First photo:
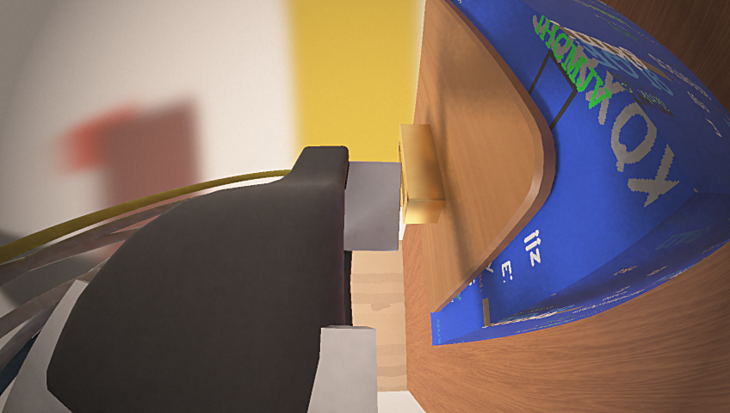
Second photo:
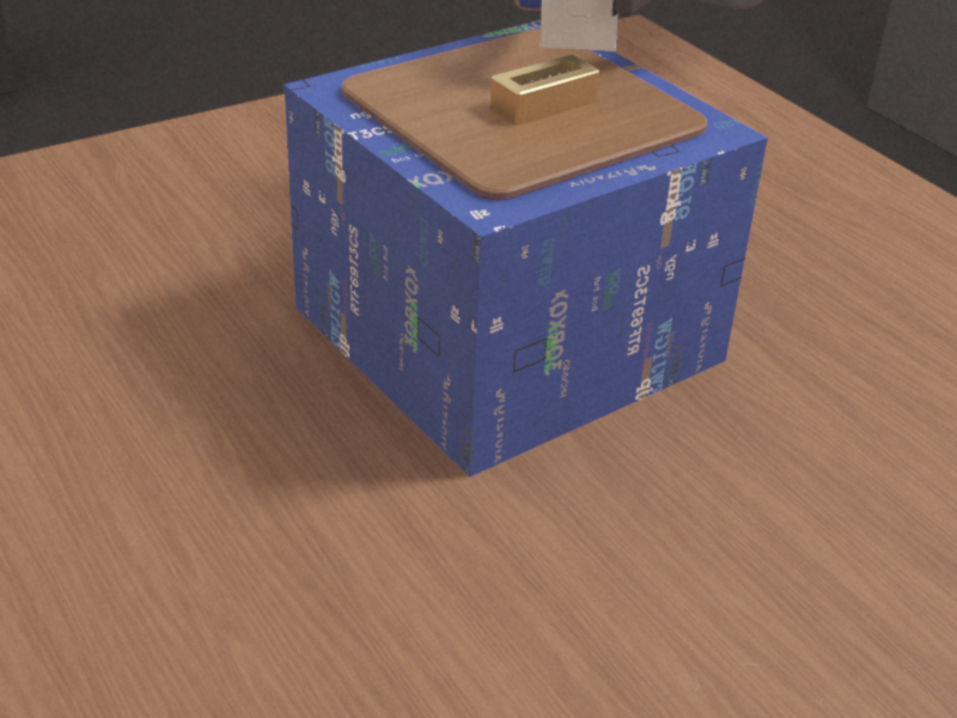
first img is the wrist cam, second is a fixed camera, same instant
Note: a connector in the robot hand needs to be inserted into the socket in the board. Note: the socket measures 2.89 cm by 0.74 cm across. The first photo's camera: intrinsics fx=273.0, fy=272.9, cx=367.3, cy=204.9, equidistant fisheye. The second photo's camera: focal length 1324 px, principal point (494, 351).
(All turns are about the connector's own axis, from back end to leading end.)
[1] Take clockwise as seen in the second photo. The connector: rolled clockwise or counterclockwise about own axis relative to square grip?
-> Counterclockwise

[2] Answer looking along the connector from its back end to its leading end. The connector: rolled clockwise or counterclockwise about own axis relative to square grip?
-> Counterclockwise
